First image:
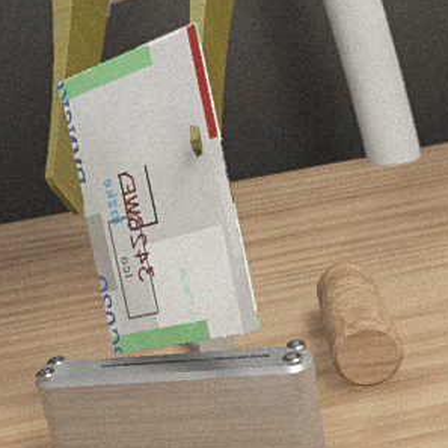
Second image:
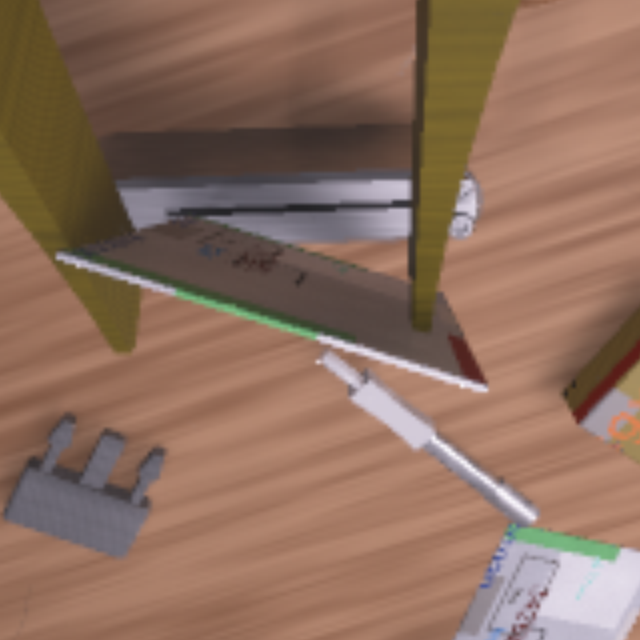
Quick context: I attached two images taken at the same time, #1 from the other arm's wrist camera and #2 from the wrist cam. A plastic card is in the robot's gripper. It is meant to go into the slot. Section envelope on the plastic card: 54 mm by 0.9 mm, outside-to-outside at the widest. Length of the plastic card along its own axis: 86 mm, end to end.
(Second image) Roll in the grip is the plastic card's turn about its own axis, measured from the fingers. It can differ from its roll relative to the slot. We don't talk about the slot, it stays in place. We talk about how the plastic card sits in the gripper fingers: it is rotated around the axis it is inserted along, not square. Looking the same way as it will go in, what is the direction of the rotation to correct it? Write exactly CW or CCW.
CCW
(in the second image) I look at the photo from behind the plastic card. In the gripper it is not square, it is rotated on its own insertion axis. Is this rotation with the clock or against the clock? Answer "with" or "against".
with
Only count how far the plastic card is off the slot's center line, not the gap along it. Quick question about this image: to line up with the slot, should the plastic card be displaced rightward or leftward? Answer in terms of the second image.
It should be displaced leftward.
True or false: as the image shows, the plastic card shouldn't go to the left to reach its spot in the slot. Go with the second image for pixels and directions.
False
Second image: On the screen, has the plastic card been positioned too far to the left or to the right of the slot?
It has been positioned too far to the right.
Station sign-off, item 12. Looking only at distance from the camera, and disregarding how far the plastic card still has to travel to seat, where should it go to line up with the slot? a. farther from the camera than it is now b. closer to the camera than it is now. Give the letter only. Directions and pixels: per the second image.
b
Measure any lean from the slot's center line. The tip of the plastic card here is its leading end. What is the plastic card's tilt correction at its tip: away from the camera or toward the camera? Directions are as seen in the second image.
The tip needs 19° toward the camera.
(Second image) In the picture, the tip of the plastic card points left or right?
right
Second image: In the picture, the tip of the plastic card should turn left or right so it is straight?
left
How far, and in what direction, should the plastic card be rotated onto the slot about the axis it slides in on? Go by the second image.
18 degrees counterclockwise
